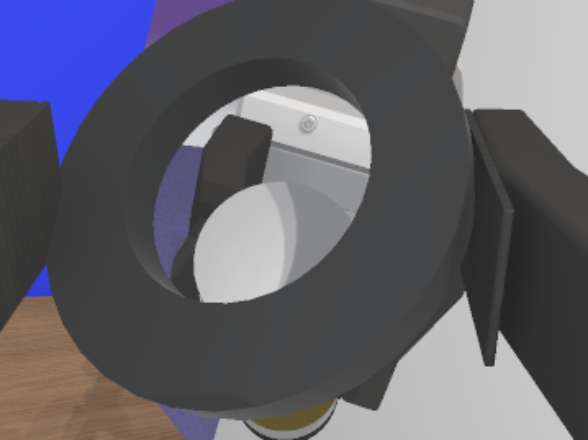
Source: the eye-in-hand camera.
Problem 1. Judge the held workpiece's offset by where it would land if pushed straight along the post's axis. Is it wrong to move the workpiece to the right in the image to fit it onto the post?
No
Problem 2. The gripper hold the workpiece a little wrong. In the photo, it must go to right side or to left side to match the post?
Right side
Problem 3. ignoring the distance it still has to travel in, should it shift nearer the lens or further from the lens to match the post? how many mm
nearer the lens, 2.6 mm
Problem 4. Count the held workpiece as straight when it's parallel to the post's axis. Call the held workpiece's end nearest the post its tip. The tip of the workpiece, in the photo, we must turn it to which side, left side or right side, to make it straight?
left
